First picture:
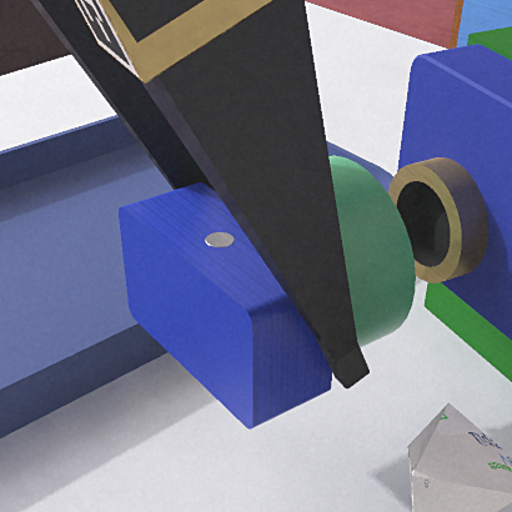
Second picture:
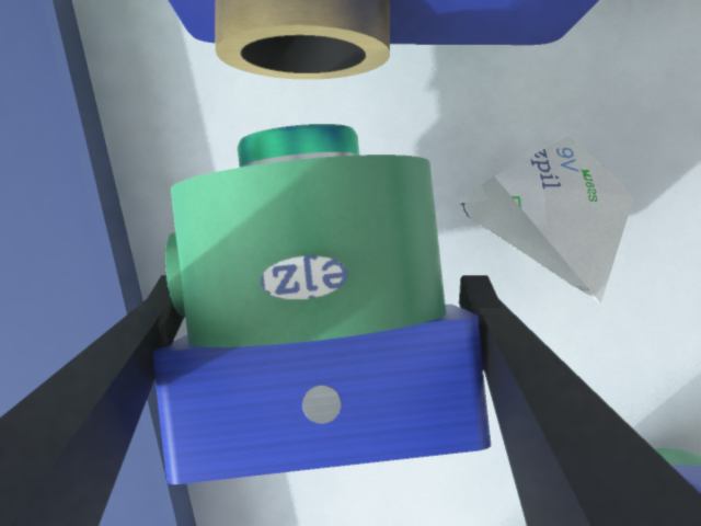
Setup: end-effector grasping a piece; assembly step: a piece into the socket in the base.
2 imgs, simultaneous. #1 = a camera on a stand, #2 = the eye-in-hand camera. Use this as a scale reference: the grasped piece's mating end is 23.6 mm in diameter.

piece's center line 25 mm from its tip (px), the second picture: (311, 264)
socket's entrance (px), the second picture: (303, 55)
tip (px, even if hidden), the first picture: (373, 239)

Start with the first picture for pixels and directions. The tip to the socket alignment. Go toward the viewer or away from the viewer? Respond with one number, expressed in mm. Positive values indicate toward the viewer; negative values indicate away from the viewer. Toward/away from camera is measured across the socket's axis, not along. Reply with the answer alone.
+1.9
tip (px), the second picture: (297, 136)
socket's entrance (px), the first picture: (422, 224)

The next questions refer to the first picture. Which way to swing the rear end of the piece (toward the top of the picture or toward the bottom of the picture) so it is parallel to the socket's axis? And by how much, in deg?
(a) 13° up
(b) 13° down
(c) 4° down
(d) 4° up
d

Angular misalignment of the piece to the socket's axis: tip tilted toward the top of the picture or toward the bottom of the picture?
up

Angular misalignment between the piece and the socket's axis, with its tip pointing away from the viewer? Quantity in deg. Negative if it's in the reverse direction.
+5

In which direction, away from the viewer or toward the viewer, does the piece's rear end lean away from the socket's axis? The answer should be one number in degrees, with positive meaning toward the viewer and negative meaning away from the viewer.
+5
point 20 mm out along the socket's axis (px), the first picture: (362, 241)
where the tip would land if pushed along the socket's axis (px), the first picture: (418, 226)
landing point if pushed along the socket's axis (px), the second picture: (297, 58)
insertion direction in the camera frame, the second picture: [0.00, -1.00, 0.00]
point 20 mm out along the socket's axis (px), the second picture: (303, 159)
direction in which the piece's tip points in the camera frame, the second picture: [-0.11, -0.99, -0.02]
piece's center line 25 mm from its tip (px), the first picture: (300, 268)

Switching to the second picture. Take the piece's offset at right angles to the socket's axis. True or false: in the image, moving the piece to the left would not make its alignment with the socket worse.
False

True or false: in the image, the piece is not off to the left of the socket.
False
